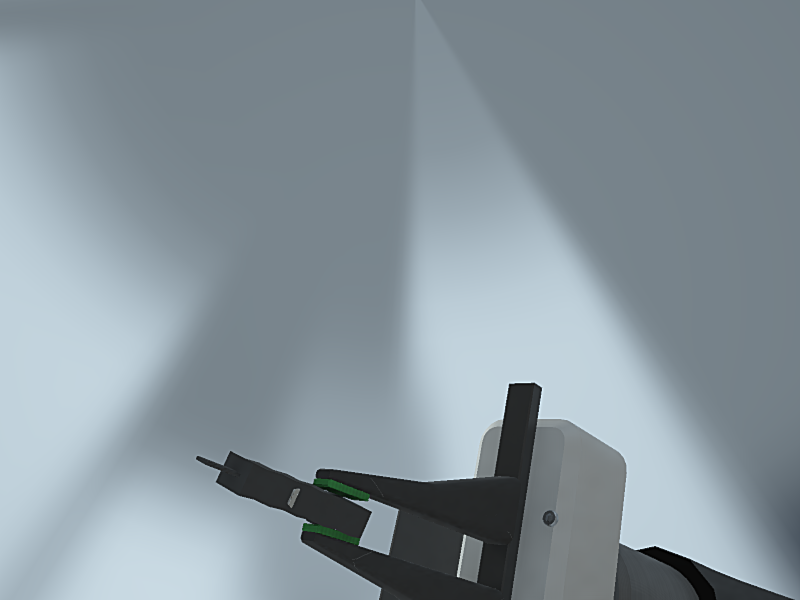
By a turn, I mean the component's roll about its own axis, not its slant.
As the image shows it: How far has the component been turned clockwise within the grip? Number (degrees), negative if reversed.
15
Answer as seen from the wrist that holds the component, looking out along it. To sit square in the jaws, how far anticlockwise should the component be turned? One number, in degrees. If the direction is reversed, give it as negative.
-15
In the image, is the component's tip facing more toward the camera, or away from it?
toward
